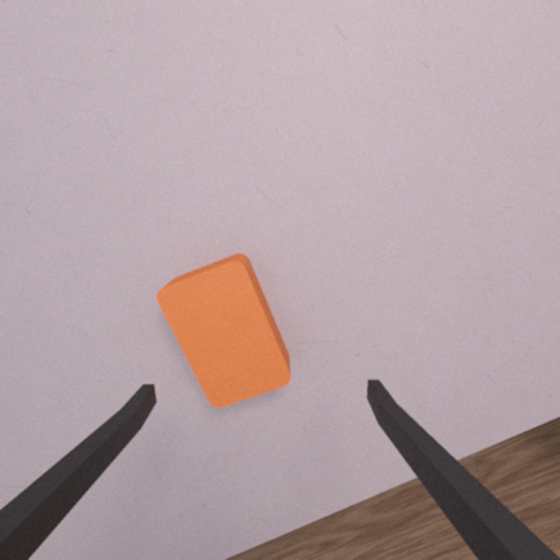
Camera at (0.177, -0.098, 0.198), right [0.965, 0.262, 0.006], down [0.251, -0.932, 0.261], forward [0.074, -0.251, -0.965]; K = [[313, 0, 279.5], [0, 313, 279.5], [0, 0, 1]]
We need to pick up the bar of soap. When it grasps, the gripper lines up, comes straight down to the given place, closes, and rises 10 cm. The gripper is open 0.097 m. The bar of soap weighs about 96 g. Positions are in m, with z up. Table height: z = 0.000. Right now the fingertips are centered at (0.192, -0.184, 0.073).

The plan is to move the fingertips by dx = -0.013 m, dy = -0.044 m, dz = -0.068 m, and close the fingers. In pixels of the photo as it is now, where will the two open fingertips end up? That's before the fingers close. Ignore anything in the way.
(164, 382) and (302, 379)

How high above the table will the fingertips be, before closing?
0.005 m

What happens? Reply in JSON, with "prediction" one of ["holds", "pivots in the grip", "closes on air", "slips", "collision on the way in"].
{"prediction": "slips"}

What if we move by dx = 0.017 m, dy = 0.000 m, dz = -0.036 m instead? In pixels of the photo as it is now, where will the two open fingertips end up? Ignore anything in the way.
(209, 361) and (378, 358)

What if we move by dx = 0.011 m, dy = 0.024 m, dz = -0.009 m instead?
(194, 343) and (400, 339)
